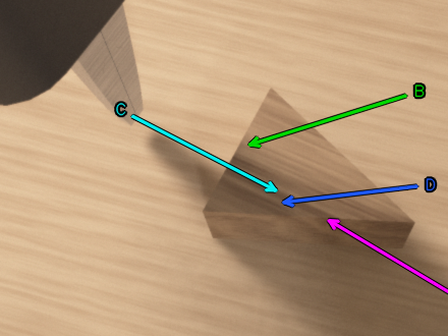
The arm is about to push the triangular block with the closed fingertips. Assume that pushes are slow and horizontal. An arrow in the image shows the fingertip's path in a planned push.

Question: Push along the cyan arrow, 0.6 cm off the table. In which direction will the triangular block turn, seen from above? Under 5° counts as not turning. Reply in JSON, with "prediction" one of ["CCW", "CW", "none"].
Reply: {"prediction": "none"}
